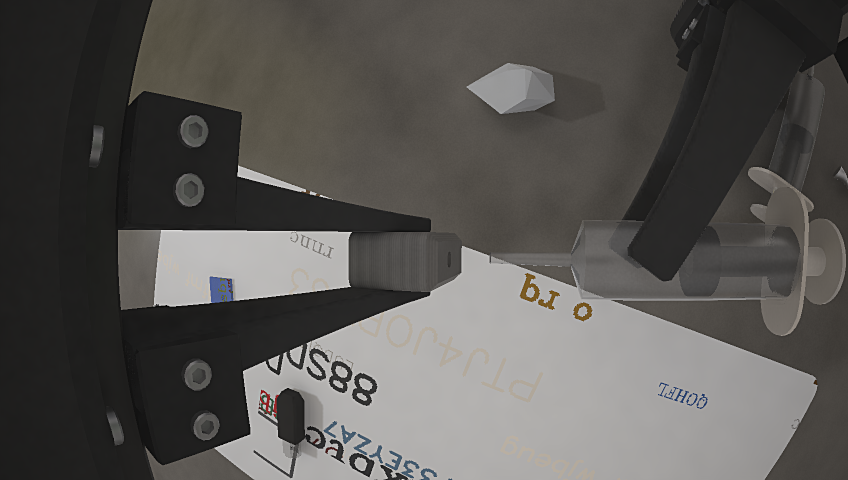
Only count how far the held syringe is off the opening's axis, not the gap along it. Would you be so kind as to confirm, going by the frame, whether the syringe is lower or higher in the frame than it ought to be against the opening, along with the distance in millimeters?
Higher, 1 mm
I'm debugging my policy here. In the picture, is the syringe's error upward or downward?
Upward
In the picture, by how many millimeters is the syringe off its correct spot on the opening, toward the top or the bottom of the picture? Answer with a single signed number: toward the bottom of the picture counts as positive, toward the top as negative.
-1 mm
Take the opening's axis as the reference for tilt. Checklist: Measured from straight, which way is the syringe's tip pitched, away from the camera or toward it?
The tip is pitched 2° away from the camera.
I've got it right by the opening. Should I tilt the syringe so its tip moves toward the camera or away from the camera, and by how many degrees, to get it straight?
Tip toward the camera, 2°
